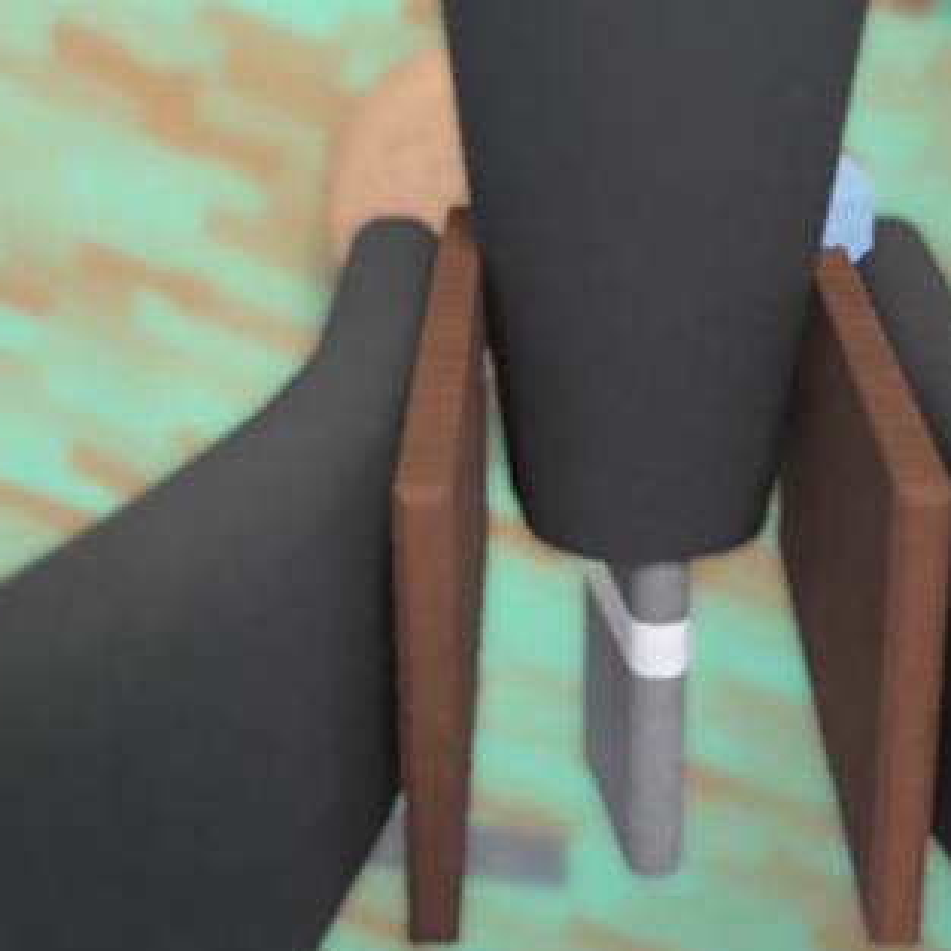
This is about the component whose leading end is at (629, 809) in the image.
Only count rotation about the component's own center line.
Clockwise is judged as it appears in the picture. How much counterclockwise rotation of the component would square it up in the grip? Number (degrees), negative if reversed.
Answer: -11
